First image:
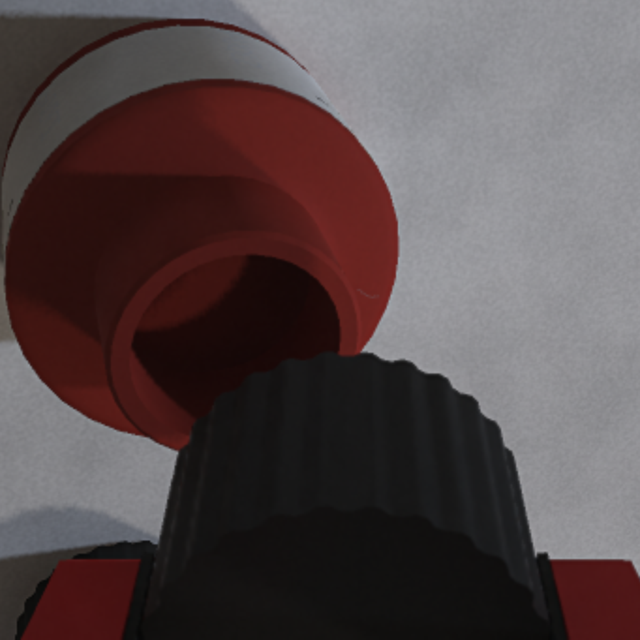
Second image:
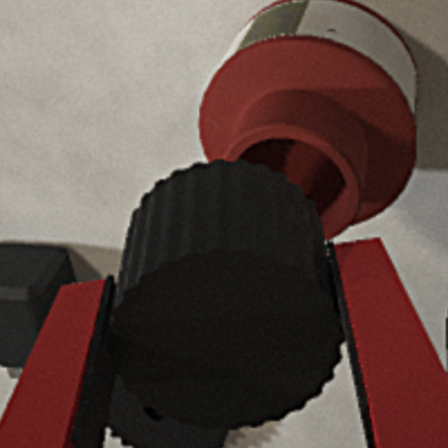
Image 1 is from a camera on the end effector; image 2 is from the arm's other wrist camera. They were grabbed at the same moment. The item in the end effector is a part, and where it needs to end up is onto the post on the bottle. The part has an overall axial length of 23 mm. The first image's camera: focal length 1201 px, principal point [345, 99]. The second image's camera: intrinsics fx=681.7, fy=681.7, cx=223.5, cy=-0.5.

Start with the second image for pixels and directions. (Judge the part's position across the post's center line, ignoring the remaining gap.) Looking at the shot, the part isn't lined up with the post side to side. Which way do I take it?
Right
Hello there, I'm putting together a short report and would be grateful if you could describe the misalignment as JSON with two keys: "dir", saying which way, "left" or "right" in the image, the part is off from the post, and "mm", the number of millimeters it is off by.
{"dir": "left", "mm": 8.2}
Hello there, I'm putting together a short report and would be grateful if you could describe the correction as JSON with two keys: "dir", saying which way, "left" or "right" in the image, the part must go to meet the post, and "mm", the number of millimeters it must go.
{"dir": "right", "mm": 8.2}
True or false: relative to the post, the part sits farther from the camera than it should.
False
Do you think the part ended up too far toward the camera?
Yes
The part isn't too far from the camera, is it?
No, it isn't.
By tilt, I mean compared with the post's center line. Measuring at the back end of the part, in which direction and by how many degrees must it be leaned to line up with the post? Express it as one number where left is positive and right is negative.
+15°
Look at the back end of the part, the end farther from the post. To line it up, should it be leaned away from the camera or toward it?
Away
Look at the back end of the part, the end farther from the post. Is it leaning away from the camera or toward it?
Toward it
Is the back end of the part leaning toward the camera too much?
Yes
